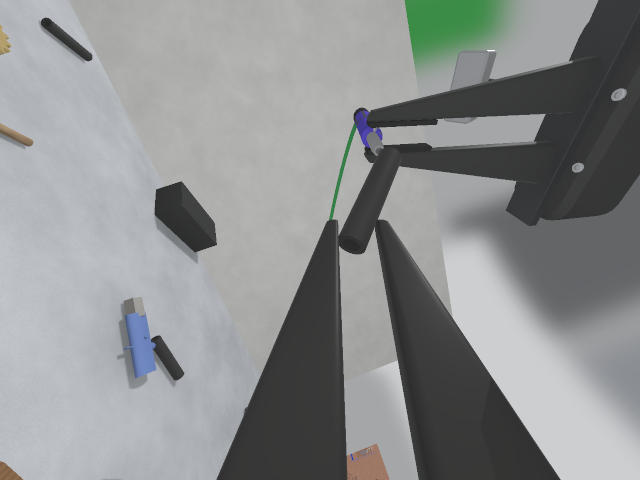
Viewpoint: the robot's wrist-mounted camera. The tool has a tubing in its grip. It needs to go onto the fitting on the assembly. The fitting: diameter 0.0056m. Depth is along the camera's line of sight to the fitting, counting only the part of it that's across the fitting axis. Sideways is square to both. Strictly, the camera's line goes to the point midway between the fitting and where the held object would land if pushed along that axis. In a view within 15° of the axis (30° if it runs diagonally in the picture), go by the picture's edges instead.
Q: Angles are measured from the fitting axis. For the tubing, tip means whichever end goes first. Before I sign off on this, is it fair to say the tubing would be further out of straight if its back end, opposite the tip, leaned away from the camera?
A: Yes
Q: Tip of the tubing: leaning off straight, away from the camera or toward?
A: Toward
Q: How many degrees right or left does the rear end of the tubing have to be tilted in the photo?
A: 30.2° right.
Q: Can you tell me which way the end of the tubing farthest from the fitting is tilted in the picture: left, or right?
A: Left
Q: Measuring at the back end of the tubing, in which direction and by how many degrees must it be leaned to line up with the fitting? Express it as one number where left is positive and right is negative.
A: -30.2°
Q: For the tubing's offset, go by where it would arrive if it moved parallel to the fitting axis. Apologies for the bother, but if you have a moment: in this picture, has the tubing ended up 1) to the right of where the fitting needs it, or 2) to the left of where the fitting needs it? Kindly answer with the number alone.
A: 1
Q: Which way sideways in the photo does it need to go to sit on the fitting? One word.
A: left
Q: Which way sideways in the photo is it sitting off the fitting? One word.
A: right
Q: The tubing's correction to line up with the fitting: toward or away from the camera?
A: Toward
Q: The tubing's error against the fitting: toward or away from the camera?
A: Away
